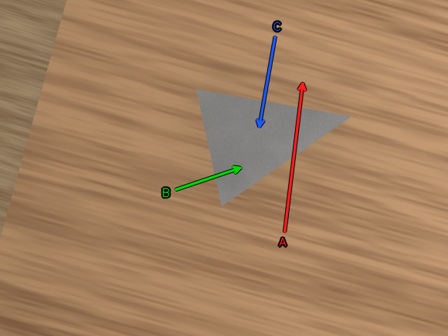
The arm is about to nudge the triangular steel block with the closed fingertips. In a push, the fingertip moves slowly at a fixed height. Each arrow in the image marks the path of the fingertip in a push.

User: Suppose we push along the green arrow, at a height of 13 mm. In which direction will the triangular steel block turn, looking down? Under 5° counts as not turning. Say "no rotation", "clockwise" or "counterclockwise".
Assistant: counterclockwise

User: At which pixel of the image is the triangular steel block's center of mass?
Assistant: [257, 137]

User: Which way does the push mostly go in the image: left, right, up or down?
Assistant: right
